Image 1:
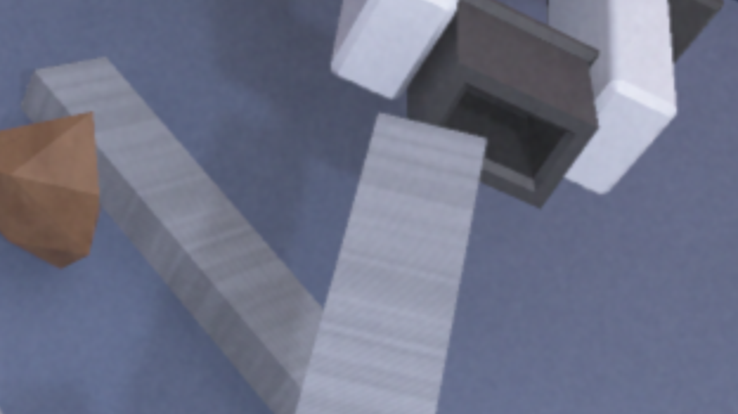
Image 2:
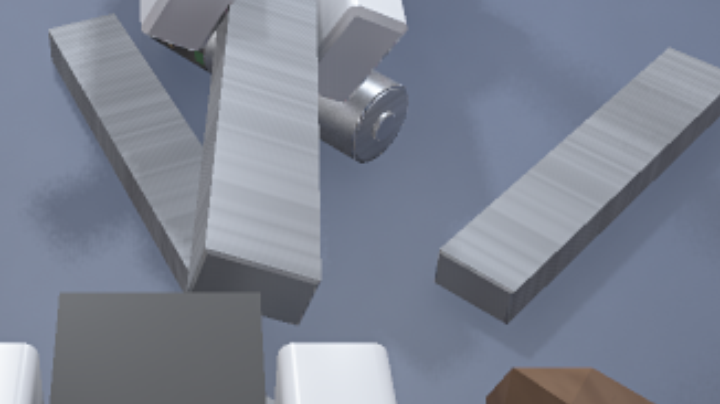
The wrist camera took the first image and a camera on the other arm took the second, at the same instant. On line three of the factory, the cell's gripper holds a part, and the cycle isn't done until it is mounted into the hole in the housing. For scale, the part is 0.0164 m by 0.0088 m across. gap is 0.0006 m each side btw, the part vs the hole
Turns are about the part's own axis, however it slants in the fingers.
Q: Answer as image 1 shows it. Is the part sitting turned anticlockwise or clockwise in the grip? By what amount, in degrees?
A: 9.3° clockwise
